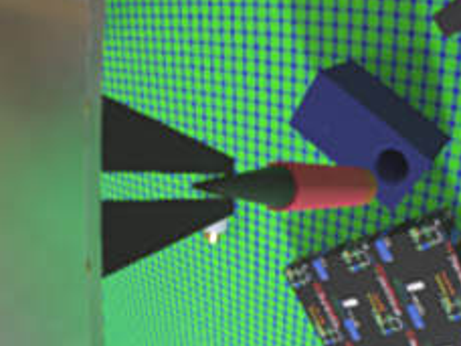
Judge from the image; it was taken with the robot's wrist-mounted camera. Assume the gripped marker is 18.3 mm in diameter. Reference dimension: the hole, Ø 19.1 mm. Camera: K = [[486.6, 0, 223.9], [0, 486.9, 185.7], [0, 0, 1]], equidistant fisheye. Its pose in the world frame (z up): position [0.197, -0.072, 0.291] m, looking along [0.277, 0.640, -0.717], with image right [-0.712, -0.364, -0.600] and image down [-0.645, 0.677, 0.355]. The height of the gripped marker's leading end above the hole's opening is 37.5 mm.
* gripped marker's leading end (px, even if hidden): (360, 186)
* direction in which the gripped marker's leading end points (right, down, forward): [0.64, 0.00, 0.77]
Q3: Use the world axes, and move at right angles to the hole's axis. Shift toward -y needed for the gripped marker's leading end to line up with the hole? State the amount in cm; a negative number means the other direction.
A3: 0.01
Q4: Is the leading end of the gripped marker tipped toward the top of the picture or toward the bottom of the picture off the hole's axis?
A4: down
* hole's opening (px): (391, 165)
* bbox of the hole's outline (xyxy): [375, 149, 407, 181]
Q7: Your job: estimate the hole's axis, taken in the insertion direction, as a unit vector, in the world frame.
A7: [0.00, 0.00, -1.00]
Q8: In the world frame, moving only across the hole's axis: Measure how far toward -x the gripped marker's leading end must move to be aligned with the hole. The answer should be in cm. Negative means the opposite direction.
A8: 0.34
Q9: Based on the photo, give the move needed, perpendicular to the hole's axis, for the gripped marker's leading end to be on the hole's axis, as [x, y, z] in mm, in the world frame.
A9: [-3.4, -0.1, 0.0]
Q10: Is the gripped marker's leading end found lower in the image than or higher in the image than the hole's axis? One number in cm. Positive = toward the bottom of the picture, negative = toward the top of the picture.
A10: -0.15
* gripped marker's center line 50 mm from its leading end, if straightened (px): (313, 230)
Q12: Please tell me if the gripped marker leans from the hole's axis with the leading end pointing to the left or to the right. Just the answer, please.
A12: right
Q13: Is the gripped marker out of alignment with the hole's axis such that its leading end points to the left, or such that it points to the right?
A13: right
